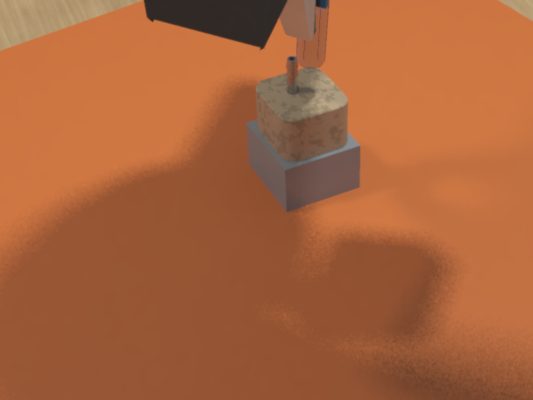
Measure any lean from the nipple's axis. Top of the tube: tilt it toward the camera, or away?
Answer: Away
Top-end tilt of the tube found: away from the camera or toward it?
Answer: The top end is tilted 17° toward the camera.
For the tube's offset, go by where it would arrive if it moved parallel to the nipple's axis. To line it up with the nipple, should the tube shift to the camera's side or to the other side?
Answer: the other side
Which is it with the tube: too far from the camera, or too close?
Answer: Too close to the camera, 2.6 mm.
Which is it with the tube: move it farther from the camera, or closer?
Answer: Move it farther from the camera, 2.6 mm.
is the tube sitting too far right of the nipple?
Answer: yes
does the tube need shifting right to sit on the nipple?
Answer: no
